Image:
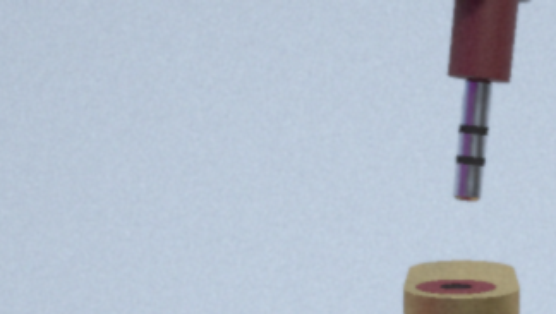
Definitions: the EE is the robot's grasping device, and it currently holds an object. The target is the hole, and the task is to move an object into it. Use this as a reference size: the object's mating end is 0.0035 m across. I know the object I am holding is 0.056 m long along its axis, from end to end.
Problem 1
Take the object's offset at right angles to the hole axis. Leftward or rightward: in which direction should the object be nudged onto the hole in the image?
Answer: Leftward

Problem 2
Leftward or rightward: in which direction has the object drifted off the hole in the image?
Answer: Rightward

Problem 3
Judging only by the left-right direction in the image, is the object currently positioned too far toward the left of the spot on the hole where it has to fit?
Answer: No

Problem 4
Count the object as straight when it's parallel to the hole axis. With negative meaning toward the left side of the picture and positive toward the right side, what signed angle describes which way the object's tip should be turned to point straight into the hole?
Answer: +6°
